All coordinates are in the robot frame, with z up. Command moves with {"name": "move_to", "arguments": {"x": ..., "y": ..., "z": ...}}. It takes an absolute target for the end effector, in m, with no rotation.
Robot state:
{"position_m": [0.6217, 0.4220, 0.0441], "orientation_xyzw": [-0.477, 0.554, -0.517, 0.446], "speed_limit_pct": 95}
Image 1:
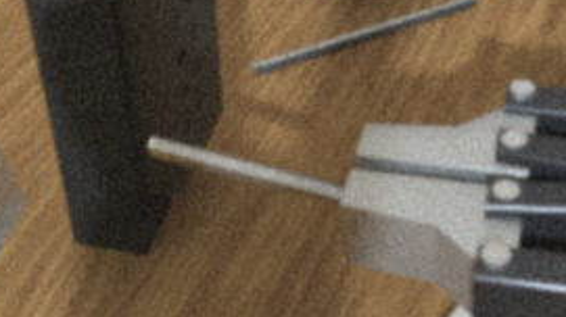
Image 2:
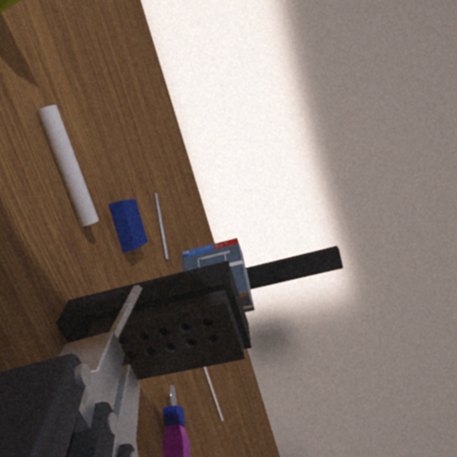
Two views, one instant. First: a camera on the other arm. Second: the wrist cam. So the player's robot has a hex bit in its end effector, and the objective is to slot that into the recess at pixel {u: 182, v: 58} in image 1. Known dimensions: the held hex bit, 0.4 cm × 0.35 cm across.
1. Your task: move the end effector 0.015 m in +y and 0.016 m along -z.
{"name": "move_to", "arguments": {"x": 0.6217, "y": 0.4370, "z": 0.0281}}
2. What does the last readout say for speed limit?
95%
